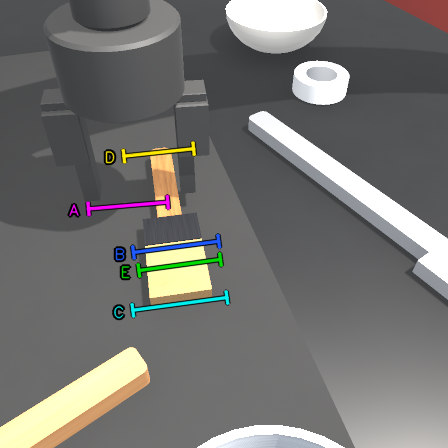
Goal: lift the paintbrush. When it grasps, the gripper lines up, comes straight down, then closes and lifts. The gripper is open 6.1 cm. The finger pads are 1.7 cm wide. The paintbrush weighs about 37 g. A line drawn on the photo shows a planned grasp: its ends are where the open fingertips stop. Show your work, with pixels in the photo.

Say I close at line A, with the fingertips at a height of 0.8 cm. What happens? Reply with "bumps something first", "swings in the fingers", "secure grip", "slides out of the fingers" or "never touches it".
Open fingertips: (88, 208) and (167, 202)
Way in: a finger hits the paintbrush at (167, 192).
Answer: bumps something first
